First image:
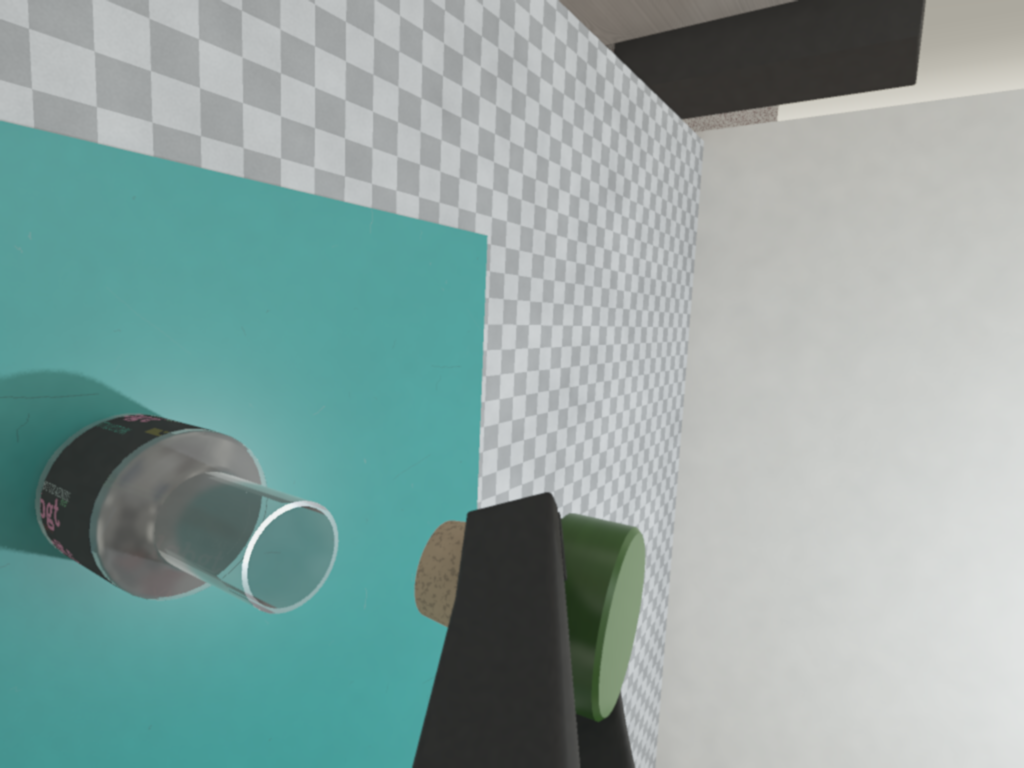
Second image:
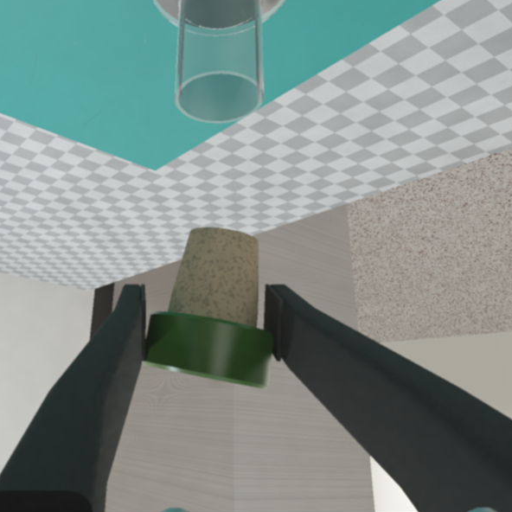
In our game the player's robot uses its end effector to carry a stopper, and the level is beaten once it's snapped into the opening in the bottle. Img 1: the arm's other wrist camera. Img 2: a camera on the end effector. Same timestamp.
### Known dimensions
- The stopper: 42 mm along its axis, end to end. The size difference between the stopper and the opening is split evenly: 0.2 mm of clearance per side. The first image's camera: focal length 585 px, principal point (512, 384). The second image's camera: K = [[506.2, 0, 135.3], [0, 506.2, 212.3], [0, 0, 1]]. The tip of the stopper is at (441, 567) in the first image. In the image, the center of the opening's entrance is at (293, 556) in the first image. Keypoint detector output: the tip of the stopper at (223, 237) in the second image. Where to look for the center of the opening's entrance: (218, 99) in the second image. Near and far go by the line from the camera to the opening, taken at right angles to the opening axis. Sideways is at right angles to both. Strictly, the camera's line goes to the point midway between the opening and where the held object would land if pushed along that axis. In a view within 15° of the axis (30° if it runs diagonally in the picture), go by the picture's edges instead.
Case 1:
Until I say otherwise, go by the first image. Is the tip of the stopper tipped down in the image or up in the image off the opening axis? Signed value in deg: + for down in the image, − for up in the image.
3
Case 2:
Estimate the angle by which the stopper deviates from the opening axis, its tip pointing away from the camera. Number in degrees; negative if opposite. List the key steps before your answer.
If it were straight, the stopper would be seen about 54° from end-on
It's seen about 63° from end-on
Its rear end leans 63 - 54 = 9° farther from the camera, so its tip points closer to the camera
Answer: -9
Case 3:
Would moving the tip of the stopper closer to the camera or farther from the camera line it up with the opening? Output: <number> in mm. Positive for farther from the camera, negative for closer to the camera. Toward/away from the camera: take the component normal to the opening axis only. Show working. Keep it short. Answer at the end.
The first image: tip at (441, 567), opening at (293, 556)
The second image: tip at (223, 237), opening at (218, 99)
Let g be the gap along the axis, d the offset away from the first image's camera, and s the offset downward in the first image
s ≈ -9.6 mm
In the first image it looks 30.3 mm out along the axis: 0.67 g + 0.74 d + 0.03 s = 30.3
In the second image it looks 2.1 mm across the axis (right is positive): -0.96 d - 0.27 s = 2.1
Solving: g = 45.1 mm, d = 0.5 mm
Answer: -0.5
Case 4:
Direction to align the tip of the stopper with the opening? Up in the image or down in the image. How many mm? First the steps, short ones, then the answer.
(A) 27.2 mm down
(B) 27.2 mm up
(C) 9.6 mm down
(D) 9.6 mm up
Tip at (441, 567), opening at (293, 556)
Gap along the axis ≈ 45.2 mm
Pushed straight in, it lands at (312, 522)
Its miss has a component of 38.8 px up in the image
Scale that way ≈ 4.03 px/mm
Offset = 38.8 / 4.03 = 9.6 mm
Answer: C
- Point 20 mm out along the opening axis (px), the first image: (345, 577)
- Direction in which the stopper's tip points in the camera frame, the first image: [-0.91, -0.12, 0.40]
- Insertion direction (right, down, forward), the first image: [-0.83, -0.10, 0.54]
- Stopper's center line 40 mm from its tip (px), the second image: (204, 368)
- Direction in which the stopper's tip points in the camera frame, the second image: [0.19, -0.95, 0.27]
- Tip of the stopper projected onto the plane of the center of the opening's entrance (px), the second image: (224, 114)
